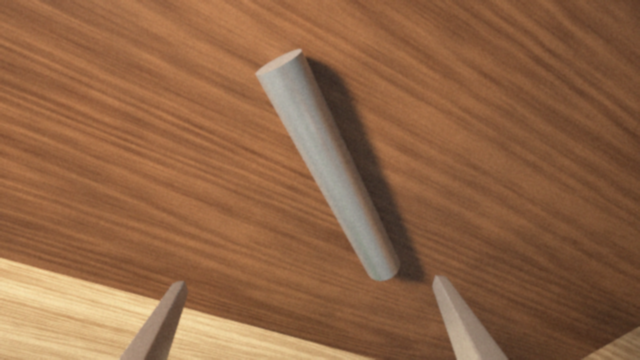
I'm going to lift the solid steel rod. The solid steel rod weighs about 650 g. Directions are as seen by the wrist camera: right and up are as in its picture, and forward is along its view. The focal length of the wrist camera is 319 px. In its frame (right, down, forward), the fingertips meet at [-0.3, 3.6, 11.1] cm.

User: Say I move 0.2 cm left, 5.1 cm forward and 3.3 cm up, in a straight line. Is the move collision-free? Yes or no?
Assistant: Yes
